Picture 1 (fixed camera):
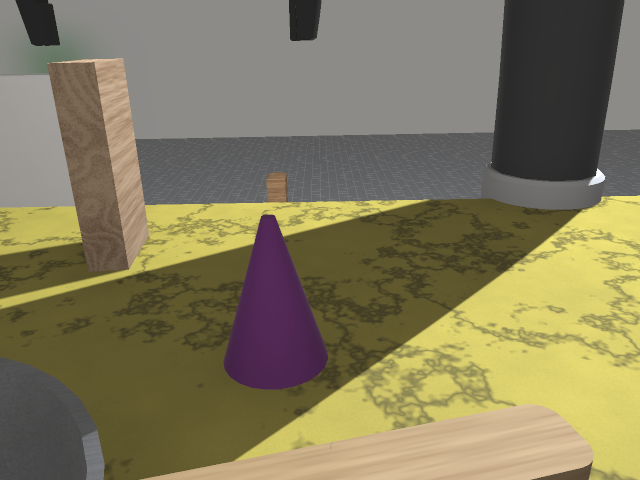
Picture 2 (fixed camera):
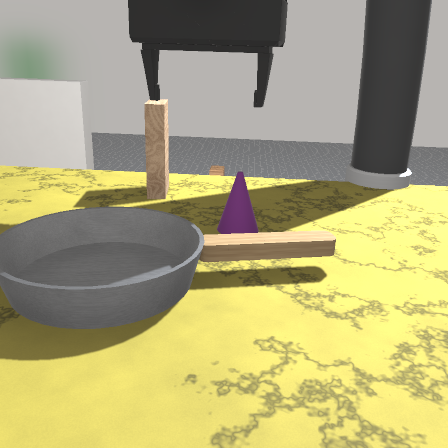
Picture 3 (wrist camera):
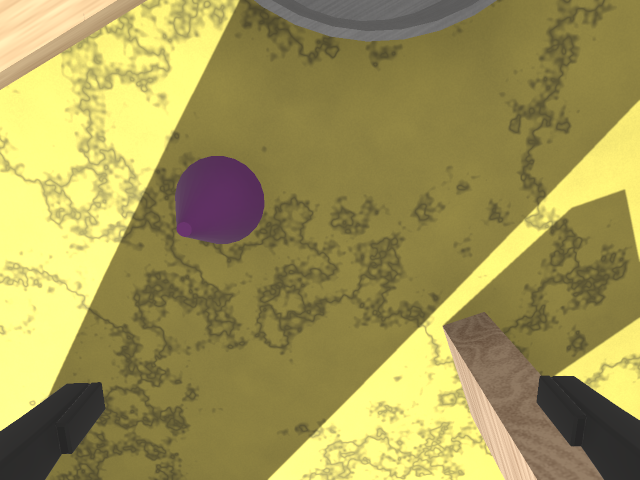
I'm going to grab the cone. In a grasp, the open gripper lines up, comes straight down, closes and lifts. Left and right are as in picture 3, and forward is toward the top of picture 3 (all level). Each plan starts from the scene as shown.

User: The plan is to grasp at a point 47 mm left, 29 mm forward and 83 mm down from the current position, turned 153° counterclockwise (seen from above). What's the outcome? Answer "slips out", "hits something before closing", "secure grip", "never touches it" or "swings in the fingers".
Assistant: secure grip

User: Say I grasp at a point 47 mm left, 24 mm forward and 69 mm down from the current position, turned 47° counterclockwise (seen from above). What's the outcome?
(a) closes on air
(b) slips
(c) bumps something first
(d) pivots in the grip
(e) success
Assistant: e

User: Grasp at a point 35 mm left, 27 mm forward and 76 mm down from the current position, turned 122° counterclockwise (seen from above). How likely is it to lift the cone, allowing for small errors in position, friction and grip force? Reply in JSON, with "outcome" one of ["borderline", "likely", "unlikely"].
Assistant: {"outcome": "unlikely"}

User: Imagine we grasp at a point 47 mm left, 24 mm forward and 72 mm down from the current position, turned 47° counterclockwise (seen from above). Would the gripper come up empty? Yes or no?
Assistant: No

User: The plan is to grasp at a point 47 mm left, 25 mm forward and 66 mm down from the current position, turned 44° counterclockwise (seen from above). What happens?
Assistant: It's held firmly, and lifts cleanly.

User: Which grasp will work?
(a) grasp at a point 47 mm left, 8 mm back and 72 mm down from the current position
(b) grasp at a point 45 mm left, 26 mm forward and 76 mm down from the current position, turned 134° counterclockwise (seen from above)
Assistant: (b)

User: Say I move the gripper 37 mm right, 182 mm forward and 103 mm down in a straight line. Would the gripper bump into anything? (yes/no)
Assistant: yes

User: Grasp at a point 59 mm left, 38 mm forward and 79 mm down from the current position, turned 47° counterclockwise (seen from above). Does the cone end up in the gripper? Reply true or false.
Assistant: false

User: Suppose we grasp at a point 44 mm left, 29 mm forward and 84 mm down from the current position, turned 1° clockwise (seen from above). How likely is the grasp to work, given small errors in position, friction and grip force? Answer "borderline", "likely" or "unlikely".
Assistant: borderline

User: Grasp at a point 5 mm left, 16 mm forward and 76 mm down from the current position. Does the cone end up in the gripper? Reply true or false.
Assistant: false

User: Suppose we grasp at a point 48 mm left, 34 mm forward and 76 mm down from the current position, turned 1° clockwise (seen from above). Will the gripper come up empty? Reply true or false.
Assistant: true
